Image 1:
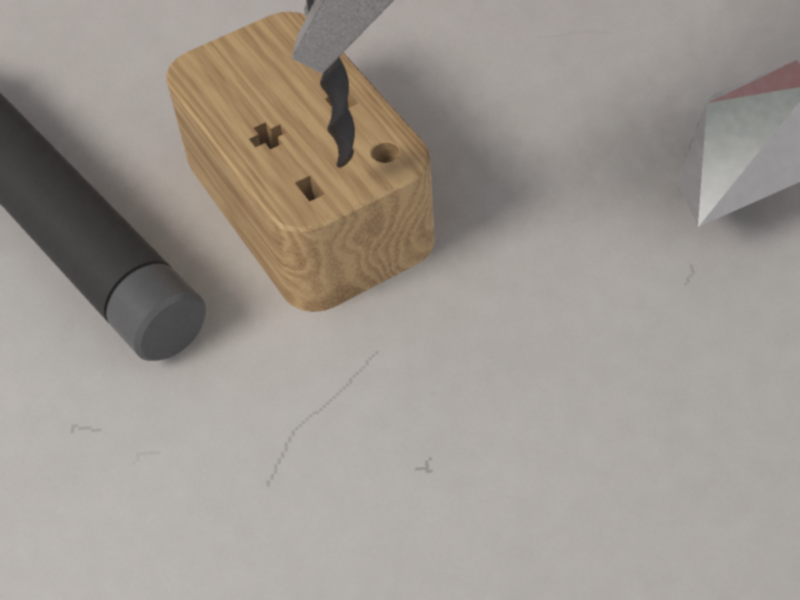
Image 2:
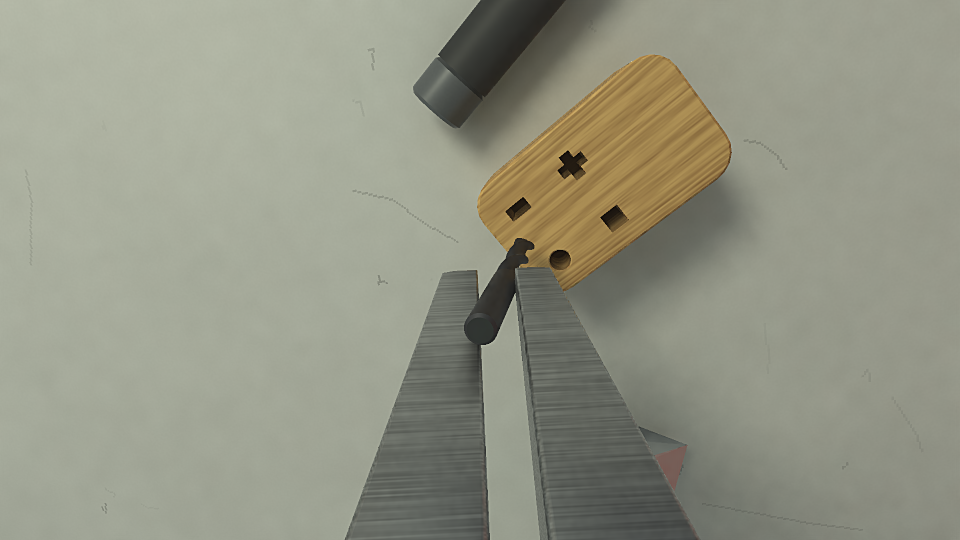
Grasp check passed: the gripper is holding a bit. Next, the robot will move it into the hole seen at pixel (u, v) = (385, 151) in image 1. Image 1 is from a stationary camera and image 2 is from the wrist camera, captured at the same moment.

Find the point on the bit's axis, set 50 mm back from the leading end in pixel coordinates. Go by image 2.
[488, 313]
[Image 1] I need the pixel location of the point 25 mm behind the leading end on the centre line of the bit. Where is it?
[333, 73]
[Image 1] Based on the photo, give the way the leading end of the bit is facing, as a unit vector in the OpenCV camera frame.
[0.05, 0.51, 0.86]
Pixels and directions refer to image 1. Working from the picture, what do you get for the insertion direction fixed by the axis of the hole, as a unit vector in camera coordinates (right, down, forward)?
[0.06, 0.60, 0.80]
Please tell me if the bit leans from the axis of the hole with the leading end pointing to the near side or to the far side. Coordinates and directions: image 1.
Far side
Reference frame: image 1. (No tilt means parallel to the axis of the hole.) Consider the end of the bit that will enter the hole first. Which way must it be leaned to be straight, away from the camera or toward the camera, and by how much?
Toward the camera, 7°
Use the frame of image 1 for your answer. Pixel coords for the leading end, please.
[345, 158]
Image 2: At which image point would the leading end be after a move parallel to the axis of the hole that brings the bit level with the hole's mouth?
[524, 237]
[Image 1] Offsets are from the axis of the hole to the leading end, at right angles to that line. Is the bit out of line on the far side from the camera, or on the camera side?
On the camera side, 7.8 mm.
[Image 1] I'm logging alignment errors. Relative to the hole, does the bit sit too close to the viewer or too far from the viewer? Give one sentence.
It sits too close to the viewer.
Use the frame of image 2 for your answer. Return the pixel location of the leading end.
[524, 243]
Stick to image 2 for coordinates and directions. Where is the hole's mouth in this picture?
[560, 260]
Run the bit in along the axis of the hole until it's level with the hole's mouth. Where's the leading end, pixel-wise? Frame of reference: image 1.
[348, 184]
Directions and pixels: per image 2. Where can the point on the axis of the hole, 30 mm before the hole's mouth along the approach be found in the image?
[568, 294]
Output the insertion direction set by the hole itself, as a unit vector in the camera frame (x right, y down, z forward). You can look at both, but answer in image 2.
[0.09, -0.26, 0.96]
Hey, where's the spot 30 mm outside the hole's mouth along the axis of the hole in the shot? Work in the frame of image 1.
[375, 39]
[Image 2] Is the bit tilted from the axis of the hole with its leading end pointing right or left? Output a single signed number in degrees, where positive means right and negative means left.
6
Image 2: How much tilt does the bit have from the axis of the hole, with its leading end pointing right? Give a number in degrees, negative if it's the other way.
6
